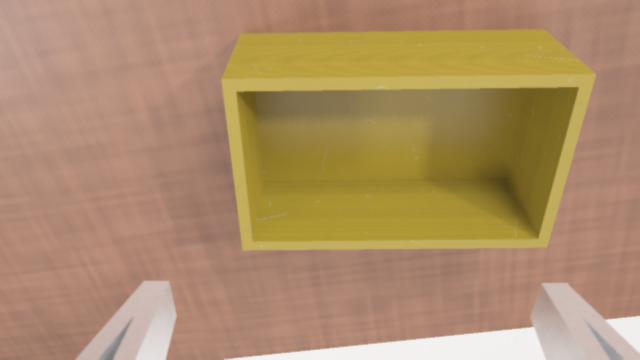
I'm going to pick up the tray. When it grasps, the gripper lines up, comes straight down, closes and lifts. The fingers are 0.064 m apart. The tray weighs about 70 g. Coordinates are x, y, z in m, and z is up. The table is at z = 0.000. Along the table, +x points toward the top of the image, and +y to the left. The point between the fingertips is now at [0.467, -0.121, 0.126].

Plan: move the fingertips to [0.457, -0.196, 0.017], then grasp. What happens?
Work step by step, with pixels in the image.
Open fingertips: [460, 96] and [638, 96]
Their height above the table: 0.017 m
Way in: clear.
The fingers overlap it by 0.027 m from their tips.
Width at the pads: 0.003 m
Once gripped, the pads press on it head-on.
Weight: about 70 g
Center of mass: [391, 133], 0.055 m horizontally from the middle of where it's gripped
The pads can hold that.
Answer: It's held firmly, and lifts cleanly.
